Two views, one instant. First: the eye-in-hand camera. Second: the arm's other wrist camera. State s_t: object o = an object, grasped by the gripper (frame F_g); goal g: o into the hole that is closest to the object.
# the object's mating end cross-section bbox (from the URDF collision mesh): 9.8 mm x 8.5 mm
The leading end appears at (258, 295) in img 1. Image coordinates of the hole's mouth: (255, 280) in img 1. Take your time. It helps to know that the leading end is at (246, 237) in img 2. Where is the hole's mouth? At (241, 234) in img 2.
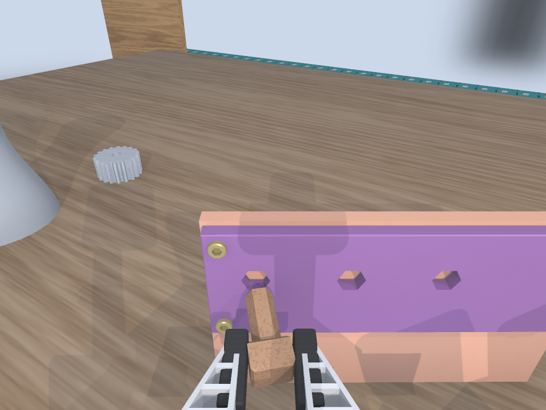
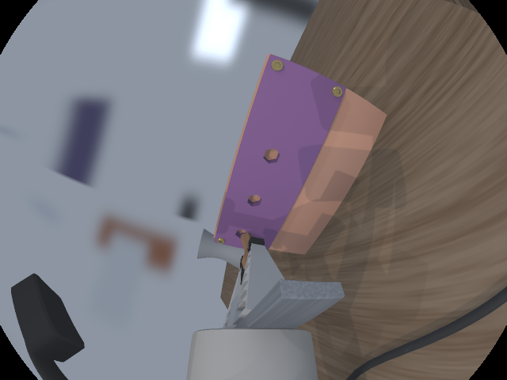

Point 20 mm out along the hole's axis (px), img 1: (253, 323)
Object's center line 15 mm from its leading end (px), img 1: (265, 332)

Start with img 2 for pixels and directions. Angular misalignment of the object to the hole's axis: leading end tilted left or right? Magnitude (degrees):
14° left
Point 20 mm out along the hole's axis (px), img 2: (240, 252)
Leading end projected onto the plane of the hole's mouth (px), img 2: (246, 234)

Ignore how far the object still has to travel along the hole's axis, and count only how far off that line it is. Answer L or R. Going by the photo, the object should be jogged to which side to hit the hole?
L
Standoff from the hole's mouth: 0.0034 m

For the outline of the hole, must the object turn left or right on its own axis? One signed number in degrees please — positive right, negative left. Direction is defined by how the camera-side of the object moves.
0
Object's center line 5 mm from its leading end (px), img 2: (247, 241)
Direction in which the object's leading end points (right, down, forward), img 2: [-0.25, -0.41, 0.88]

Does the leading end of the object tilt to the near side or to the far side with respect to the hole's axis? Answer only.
Far side

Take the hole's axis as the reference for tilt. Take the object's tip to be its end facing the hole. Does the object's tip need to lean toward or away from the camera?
It needs to lean toward the camera.
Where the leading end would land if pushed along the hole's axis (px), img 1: (258, 288)

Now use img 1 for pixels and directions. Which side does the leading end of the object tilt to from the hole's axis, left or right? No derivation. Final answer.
Left

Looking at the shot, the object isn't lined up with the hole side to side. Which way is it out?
Right

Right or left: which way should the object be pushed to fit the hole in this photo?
It should be pushed to the left.
